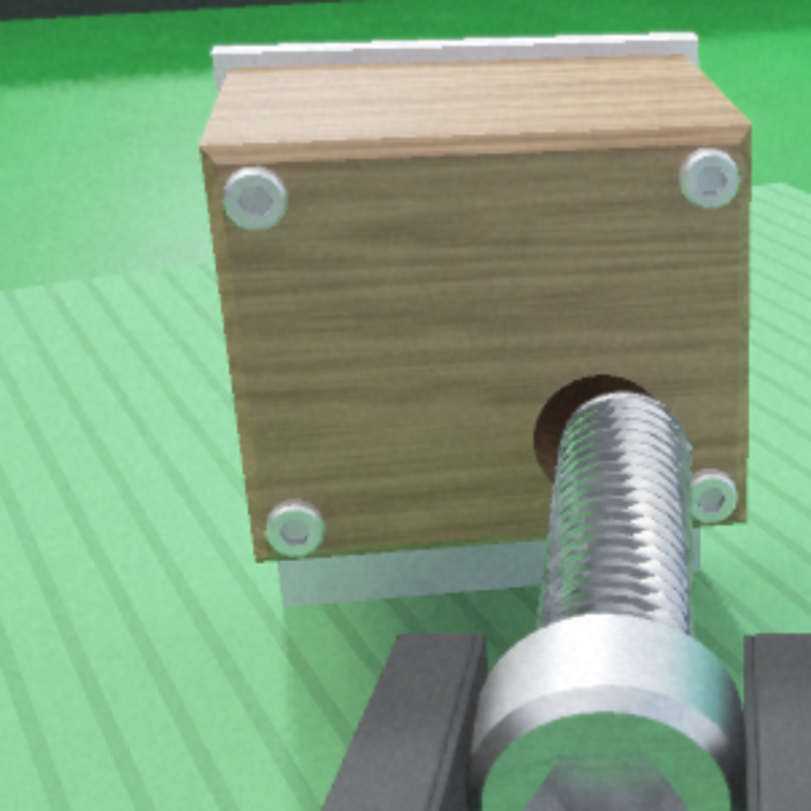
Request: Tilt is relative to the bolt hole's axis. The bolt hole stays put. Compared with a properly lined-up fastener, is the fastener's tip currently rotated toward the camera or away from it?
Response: The tip is rotated 4° toward the camera.

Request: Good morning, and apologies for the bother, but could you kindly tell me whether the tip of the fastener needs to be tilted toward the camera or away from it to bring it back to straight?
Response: Away

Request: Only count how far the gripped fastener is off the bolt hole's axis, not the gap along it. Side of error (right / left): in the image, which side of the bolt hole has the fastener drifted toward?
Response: Right

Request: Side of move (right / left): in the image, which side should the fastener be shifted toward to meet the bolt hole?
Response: Left

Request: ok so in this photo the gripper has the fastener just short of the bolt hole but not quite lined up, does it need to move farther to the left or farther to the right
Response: farther to the left

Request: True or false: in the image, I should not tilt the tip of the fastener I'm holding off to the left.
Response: False

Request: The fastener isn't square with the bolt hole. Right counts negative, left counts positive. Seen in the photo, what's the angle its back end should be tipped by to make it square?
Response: -11°

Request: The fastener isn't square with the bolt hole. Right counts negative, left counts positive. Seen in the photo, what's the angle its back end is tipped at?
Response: 11°
